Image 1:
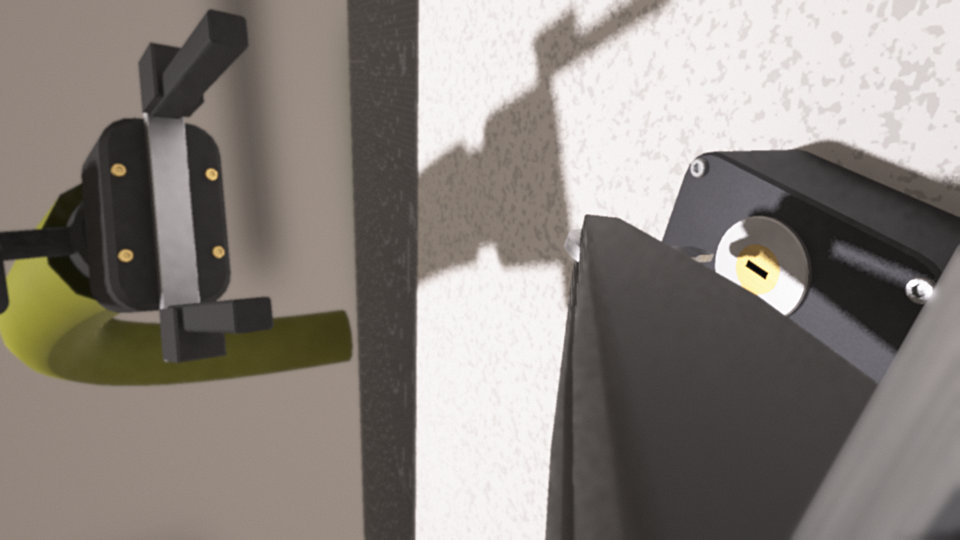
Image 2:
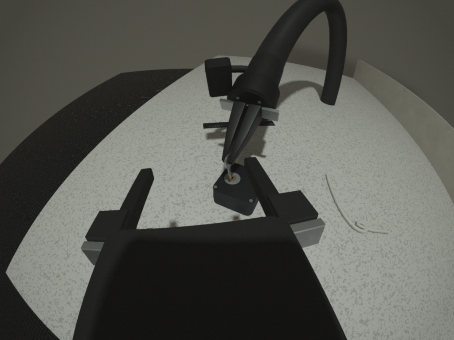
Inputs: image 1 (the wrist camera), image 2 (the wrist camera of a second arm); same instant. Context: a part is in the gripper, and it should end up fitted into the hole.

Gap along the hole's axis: 6.4 mm
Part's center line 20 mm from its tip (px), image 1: (652, 254)
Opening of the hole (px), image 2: (232, 177)
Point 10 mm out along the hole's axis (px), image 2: (232, 173)
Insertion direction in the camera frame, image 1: [0.90, -0.10, 0.41]
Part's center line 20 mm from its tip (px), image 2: (229, 168)
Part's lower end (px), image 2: (230, 179)
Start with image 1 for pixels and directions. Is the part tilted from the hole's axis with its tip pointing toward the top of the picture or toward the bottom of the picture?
Down
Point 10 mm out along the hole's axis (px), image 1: (726, 274)
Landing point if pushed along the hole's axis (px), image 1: (728, 253)
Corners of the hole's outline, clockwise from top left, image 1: (748, 258), (769, 272), (765, 280), (745, 266)
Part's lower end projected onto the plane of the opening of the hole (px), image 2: (230, 181)
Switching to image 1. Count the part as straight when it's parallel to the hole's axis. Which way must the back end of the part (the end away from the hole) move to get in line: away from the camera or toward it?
Away from the camera
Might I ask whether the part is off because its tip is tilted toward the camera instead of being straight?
No
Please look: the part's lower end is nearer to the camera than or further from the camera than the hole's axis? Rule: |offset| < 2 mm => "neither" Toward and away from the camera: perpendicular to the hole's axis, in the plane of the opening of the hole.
Further
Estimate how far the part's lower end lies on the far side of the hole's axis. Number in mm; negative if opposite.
7.5
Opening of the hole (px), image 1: (756, 269)
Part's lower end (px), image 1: (709, 255)
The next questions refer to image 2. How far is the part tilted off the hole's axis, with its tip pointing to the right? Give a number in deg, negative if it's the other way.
7
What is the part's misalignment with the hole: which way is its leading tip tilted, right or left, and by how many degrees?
Right, 7 degrees
